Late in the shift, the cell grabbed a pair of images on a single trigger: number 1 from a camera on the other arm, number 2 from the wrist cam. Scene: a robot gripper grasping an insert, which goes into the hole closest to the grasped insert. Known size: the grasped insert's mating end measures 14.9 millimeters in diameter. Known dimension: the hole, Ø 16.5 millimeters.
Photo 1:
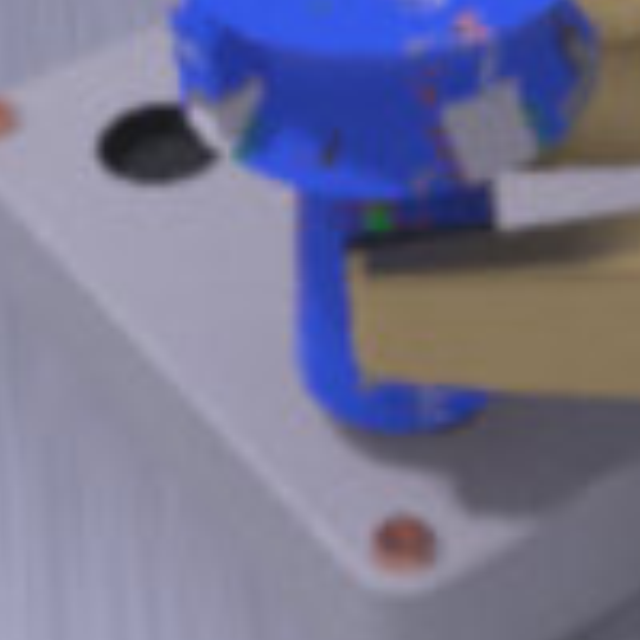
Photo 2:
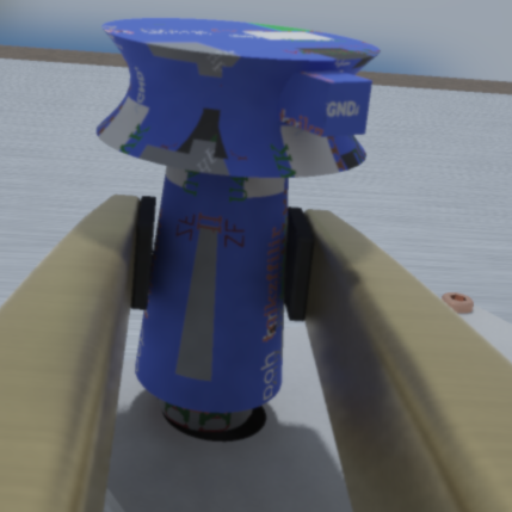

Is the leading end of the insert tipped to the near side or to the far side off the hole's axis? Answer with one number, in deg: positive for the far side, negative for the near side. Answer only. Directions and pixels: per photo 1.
0

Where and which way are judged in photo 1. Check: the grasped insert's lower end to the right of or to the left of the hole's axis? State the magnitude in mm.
1.0 mm left

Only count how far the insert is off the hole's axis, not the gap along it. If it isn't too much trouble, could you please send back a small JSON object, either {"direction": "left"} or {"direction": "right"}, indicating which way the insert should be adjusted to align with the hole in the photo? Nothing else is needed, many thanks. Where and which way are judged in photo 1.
{"direction": "right"}

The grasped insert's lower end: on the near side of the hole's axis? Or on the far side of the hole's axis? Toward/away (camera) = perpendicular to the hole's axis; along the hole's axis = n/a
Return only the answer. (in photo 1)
Near side

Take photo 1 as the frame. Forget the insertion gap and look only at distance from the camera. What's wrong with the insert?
Too close to the camera.
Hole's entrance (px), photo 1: (414, 383)
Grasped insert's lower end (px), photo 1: (406, 392)
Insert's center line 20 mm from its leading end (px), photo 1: (398, 252)
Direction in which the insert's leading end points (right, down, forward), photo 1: [0.04, 0.66, 0.75]
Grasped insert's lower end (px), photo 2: (205, 406)
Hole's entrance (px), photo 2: (214, 411)
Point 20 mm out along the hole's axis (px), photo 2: (225, 292)
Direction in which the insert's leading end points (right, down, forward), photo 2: [-0.08, 0.97, 0.23]
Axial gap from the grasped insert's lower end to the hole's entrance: 0.2 mm
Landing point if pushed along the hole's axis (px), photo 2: (205, 406)
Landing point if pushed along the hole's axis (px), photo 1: (406, 393)

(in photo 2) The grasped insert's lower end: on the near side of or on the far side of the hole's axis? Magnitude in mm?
0.9 mm to the far side

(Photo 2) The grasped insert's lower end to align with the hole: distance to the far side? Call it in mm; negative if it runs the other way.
-0.9
